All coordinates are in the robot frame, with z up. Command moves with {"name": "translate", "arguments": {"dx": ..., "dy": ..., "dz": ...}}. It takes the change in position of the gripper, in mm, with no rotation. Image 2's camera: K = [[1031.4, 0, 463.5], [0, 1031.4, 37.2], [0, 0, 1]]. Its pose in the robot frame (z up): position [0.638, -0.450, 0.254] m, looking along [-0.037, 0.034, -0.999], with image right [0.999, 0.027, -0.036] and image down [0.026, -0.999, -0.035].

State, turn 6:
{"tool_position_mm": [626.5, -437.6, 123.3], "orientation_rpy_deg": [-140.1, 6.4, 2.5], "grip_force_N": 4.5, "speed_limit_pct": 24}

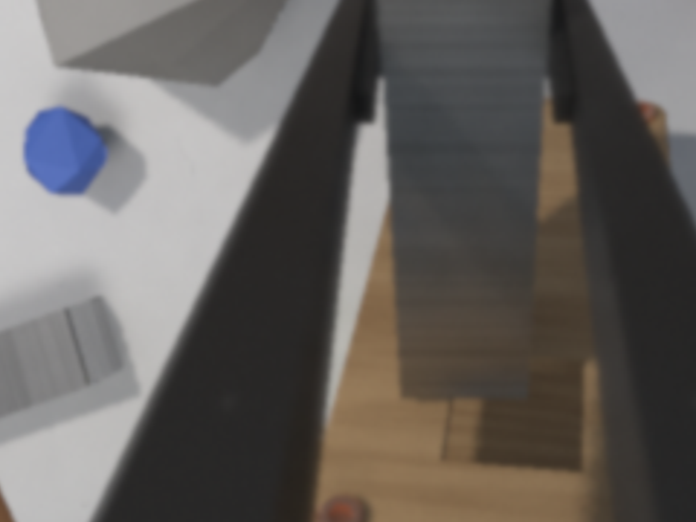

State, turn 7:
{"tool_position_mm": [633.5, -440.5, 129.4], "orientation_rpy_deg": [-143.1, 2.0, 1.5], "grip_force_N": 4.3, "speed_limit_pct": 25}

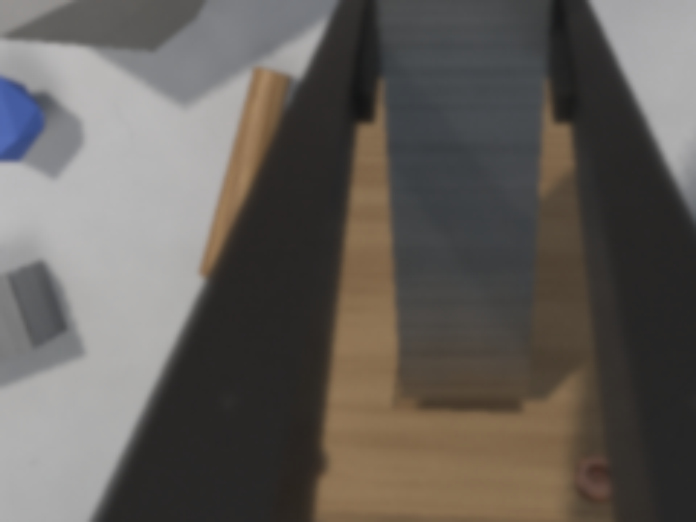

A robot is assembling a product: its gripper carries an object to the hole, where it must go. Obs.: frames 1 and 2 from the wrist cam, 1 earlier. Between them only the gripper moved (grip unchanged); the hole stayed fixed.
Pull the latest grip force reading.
4.3 N
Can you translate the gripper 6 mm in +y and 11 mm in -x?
{"name": "translate", "arguments": {"dx": -11.0, "dy": 6.0, "dz": 0.0}}
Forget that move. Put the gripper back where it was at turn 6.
{"name": "translate", "arguments": {"dx": -7.0, "dy": 2.9, "dz": -6.1}}
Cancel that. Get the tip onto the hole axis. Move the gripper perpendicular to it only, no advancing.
{"name": "translate", "arguments": {"dx": -0.5, "dy": 1.3, "dz": -1.7}}
